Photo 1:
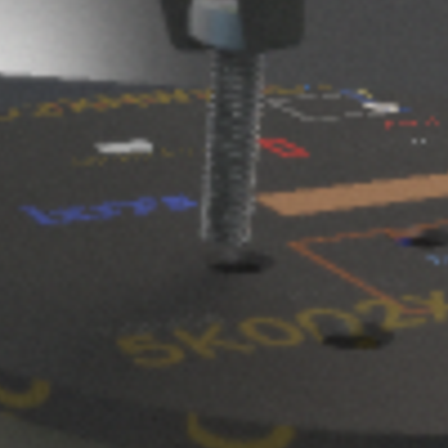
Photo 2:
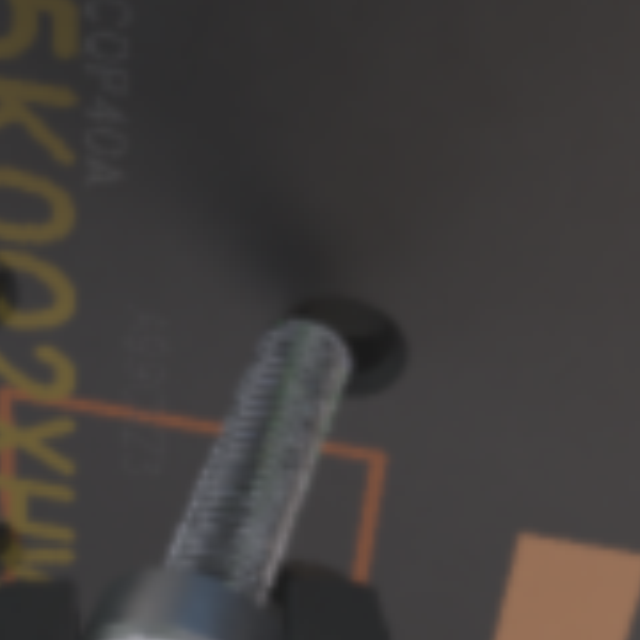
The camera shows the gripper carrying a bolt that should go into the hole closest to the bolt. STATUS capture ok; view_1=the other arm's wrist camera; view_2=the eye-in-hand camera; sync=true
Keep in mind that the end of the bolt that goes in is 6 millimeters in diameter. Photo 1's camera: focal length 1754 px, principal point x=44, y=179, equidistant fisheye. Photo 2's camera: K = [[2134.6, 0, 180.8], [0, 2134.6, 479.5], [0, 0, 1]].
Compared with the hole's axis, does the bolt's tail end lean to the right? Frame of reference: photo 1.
yes

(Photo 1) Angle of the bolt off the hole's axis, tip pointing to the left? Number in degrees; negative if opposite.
2

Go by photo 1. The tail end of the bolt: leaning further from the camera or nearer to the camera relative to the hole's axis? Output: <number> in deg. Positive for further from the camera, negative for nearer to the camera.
-5

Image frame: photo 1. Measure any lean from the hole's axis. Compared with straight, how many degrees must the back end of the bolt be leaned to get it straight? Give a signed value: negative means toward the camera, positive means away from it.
+5°

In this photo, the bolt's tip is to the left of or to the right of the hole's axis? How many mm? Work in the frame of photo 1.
1.5 mm left

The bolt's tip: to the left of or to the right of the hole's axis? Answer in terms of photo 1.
left

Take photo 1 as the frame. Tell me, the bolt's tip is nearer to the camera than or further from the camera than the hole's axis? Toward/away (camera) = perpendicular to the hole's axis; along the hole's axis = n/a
nearer
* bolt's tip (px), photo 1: x=224, y=237
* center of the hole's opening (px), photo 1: x=237, y=261
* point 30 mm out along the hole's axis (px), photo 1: x=246, y=8
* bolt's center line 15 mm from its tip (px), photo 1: x=235, y=114
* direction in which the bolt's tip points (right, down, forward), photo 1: [-0.04, 0.93, 0.36]
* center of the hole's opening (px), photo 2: x=340, y=348
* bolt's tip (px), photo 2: x=305, y=352
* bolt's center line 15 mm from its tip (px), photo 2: x=239, y=521
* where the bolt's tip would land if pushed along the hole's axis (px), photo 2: x=314, y=311
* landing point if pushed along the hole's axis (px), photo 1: x=223, y=269

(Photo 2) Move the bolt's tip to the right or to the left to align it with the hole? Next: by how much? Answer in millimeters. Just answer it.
2.1 mm right

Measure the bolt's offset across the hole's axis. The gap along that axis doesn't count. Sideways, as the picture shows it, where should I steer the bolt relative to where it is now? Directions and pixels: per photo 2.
Further right
